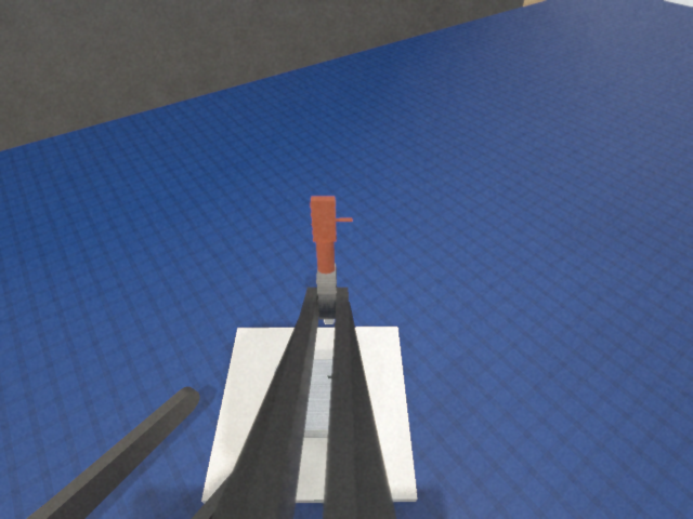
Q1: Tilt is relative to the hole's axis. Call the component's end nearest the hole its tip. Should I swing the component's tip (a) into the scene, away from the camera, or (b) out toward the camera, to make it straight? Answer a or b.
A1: a

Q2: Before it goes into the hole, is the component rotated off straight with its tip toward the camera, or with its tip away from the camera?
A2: It's rotated with its tip toward the camera.

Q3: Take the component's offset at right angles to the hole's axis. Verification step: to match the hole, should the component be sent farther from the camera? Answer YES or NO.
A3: YES

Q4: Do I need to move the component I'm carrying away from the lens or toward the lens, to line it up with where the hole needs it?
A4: I need to move it away from the lens.
